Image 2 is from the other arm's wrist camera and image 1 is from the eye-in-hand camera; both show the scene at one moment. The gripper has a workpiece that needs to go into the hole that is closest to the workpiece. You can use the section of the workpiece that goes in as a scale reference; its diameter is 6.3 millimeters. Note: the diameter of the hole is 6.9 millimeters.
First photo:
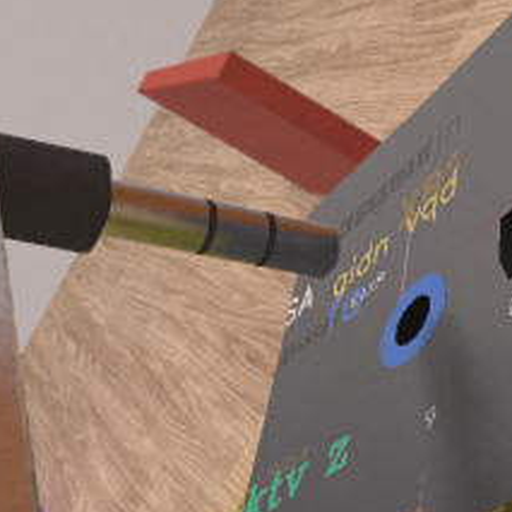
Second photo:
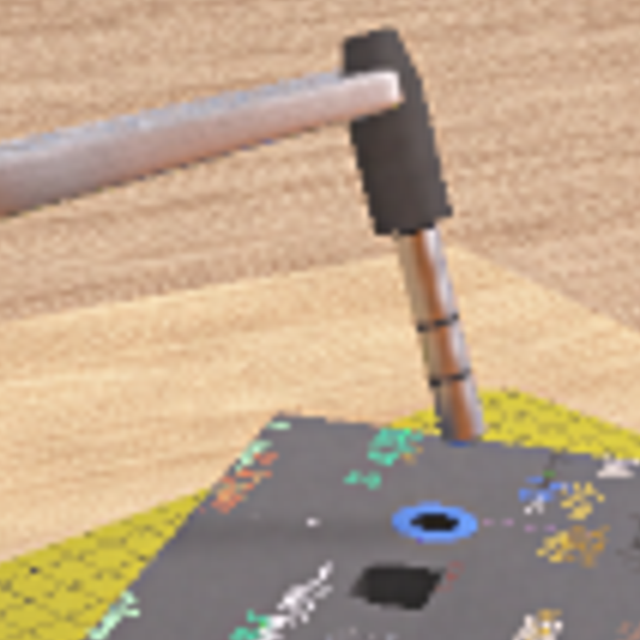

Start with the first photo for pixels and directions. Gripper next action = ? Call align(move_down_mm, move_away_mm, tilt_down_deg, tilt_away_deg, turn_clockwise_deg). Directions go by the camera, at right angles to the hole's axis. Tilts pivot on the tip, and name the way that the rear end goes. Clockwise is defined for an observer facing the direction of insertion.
align(1.9, -3.4, -16, 9, 0)
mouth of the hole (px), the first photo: (412, 320)
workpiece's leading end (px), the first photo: (330, 253)
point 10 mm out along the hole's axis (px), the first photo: (346, 281)
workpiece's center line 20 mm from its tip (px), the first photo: (177, 221)
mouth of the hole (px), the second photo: (434, 522)
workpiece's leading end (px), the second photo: (466, 442)
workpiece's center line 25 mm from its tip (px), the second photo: (422, 261)
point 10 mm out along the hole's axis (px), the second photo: (437, 455)
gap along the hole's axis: 0.0121 m
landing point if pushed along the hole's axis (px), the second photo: (462, 523)
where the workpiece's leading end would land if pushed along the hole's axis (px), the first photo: (410, 300)

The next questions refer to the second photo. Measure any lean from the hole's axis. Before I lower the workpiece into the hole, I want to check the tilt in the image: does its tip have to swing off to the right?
No
